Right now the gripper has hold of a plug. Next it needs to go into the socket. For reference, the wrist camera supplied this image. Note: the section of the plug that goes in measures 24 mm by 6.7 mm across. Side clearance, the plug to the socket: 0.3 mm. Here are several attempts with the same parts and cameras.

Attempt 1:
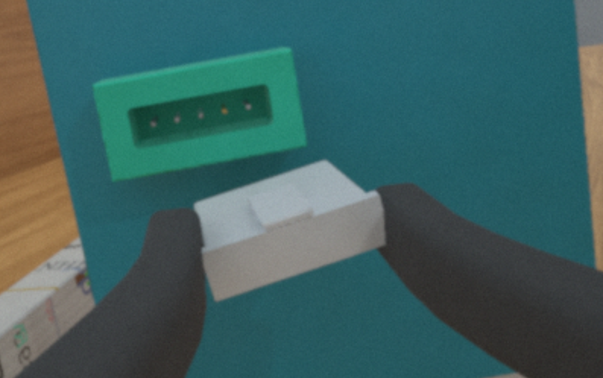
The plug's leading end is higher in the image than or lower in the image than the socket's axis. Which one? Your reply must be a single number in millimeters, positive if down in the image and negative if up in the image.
13.8
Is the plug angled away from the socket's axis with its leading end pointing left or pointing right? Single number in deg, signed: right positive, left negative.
-4
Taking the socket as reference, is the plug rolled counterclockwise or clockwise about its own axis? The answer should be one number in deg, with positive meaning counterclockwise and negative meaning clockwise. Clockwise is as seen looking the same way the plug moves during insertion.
7
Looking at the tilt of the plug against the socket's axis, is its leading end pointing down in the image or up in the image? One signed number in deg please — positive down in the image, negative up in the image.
-1
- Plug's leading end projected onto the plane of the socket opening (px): (264, 194)
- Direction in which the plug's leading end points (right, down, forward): [-0.10, -0.20, 0.98]

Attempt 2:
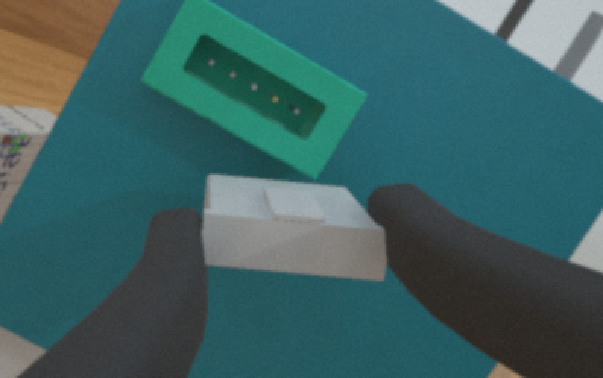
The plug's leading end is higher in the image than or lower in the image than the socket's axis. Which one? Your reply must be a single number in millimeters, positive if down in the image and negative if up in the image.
19.0
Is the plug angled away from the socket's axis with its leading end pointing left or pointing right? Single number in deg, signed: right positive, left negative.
0
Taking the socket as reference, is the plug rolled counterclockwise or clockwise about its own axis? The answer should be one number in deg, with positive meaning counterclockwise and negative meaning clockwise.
24
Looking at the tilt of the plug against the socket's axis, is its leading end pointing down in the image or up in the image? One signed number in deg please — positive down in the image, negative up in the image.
-1
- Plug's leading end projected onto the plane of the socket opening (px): (274, 197)
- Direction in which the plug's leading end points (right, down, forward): [-0.02, -0.19, 0.98]

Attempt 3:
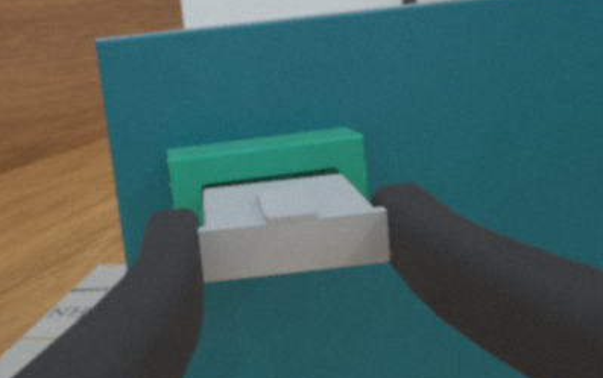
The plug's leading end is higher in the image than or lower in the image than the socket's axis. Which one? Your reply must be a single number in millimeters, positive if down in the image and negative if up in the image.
0.1
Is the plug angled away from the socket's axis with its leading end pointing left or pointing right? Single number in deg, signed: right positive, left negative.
4
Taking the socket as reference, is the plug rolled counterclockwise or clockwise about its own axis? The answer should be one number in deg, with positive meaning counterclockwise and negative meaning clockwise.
0
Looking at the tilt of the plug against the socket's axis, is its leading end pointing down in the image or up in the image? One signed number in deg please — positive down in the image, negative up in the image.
-1
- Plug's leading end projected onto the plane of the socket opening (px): (271, 196)
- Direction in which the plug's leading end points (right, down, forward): [-0.03, -0.18, 0.98]

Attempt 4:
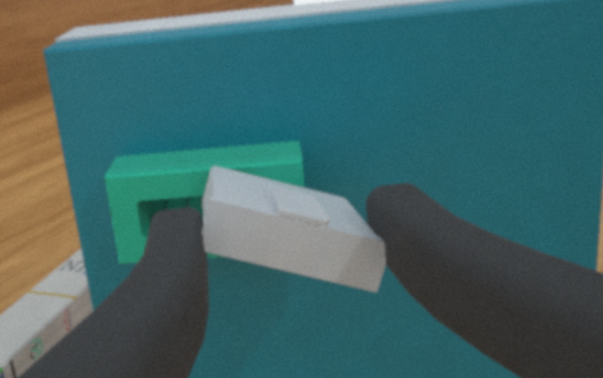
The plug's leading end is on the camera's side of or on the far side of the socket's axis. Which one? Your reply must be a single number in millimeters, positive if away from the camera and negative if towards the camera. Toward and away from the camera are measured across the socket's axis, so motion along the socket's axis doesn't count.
-4.3
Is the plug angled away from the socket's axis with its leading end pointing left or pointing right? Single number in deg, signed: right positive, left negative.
-5
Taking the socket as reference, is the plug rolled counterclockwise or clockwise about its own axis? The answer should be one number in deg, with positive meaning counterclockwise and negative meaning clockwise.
-21
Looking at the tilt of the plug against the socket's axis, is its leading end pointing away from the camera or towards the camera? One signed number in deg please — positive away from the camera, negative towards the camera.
8
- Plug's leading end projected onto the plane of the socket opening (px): (274, 197)
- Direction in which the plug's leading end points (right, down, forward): [-0.03, -0.18, 0.98]
